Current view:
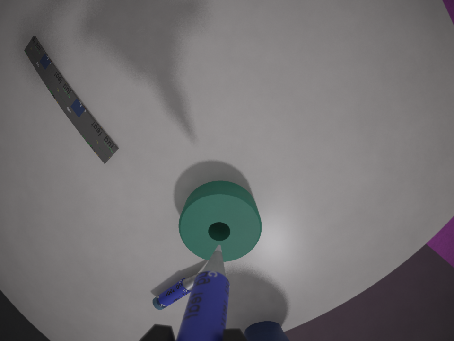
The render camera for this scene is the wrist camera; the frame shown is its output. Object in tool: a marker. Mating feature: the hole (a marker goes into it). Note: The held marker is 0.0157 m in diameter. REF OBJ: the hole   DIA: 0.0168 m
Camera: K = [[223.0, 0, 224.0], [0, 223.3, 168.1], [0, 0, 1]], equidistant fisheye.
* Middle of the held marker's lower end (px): [219, 245]
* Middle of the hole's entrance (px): [219, 231]
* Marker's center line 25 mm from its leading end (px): [213, 273]
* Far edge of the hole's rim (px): [218, 240]
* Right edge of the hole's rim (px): [230, 232]
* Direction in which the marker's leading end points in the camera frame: [0.08, -0.22, 0.97]
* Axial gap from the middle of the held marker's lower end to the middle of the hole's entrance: 39.9 mm
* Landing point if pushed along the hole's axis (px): [220, 214]
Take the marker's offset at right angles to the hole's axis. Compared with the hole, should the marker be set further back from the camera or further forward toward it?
Further back
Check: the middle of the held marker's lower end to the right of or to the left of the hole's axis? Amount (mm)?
Right, 0.4 mm
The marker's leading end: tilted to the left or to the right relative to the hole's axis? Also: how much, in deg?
Right, 4.6°
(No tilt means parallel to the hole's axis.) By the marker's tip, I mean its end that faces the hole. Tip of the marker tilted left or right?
Right
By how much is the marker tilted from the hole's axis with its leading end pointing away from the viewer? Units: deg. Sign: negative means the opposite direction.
2.8
